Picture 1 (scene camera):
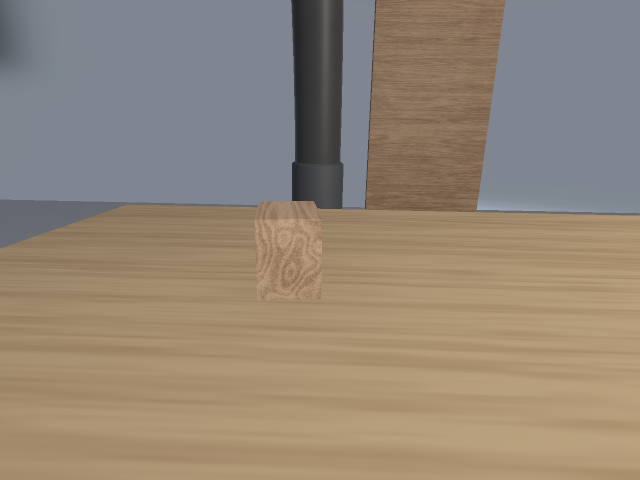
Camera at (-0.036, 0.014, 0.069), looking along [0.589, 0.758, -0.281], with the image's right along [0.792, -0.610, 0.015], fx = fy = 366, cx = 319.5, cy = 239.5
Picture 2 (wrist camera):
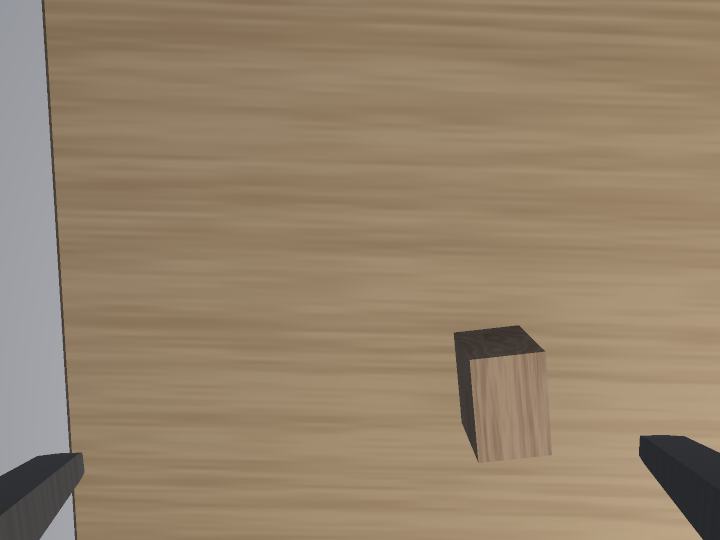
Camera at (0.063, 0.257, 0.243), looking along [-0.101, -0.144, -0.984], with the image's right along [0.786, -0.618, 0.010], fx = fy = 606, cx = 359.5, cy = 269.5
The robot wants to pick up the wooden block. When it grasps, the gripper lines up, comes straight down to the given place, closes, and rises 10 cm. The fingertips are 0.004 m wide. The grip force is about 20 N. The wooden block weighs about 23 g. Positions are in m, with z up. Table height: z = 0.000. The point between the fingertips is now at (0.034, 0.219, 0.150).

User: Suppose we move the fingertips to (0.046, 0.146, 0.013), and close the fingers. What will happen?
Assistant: It's held firmly, and lifts cleanly.
